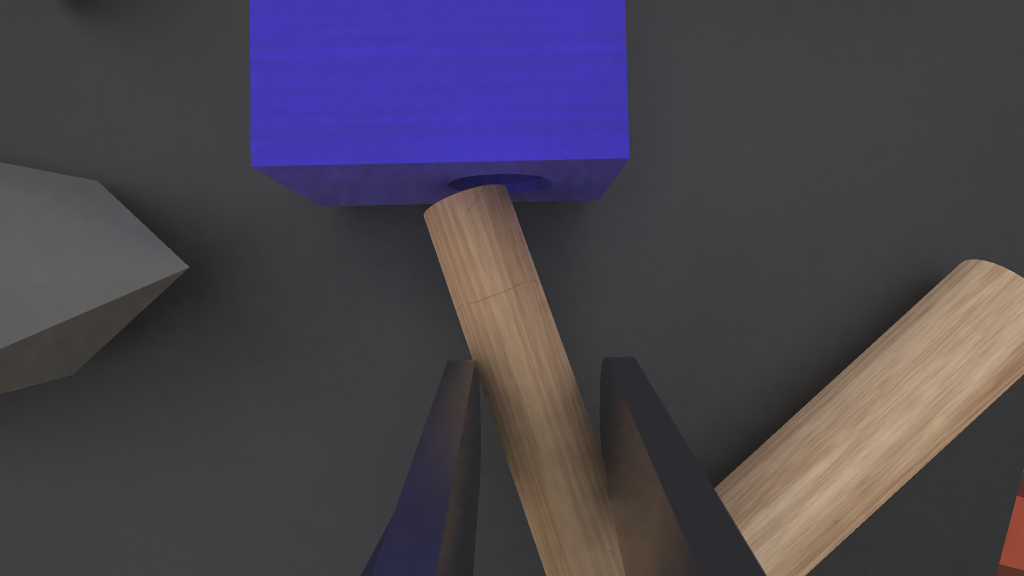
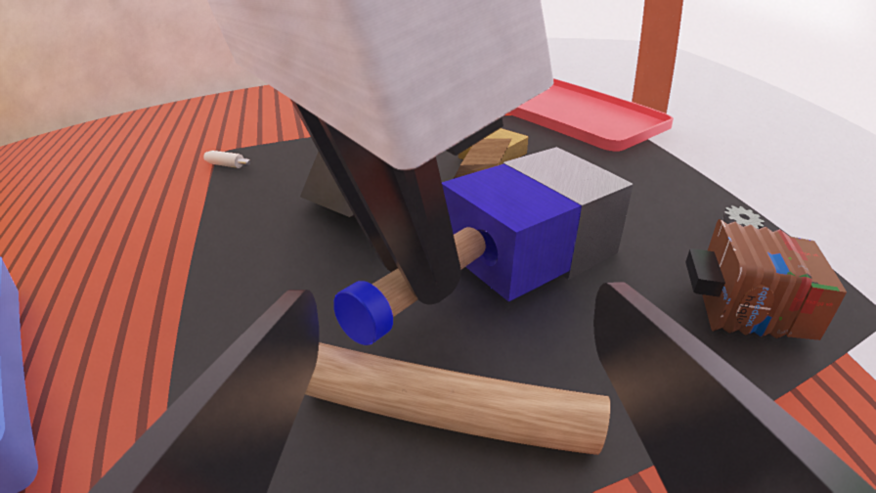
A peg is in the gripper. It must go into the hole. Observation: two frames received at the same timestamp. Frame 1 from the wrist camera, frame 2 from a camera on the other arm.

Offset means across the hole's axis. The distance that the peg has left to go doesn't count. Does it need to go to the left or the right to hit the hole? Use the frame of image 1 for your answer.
right

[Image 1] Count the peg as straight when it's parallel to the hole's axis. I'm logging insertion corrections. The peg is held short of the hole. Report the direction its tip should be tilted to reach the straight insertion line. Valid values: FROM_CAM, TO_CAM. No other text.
TO_CAM

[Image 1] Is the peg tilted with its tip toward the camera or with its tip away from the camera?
It's tilted 6° with its tip away from the camera.

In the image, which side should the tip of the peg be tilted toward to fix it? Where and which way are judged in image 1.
Right

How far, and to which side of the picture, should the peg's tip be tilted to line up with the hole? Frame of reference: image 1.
18° to the right
